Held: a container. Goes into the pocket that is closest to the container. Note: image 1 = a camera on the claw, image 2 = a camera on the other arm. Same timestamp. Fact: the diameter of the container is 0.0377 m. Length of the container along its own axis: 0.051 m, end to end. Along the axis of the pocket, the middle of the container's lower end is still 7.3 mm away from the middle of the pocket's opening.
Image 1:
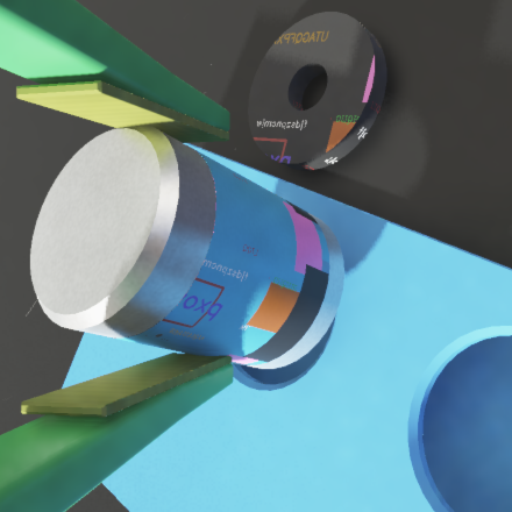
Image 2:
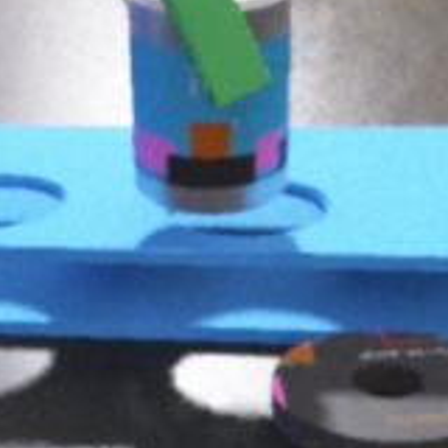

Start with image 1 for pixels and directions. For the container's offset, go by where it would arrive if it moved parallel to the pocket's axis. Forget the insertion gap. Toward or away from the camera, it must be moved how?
Away from the camera
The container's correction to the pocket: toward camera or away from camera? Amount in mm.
Away from camera, 9.5 mm.
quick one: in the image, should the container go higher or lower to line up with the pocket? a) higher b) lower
b
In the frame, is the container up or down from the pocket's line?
It's up from the line in the frame.
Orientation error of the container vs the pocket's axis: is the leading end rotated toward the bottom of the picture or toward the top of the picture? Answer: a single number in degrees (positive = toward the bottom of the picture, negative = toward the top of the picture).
5
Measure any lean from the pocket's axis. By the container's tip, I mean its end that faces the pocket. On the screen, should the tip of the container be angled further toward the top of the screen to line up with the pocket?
Yes
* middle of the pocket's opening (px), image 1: (271,305)
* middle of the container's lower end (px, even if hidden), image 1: (283,289)
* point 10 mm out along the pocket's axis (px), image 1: (242,299)
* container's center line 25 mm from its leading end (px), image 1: (204,260)
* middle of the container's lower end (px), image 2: (211,185)
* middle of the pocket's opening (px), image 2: (247,205)
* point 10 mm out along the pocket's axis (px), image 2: (247,167)
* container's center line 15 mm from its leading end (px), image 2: (210,128)
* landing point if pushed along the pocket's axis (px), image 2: (211,213)
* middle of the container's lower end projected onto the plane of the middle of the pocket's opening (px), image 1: (303,294)
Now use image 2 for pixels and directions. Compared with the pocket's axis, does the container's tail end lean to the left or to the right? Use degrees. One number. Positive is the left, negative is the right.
-1
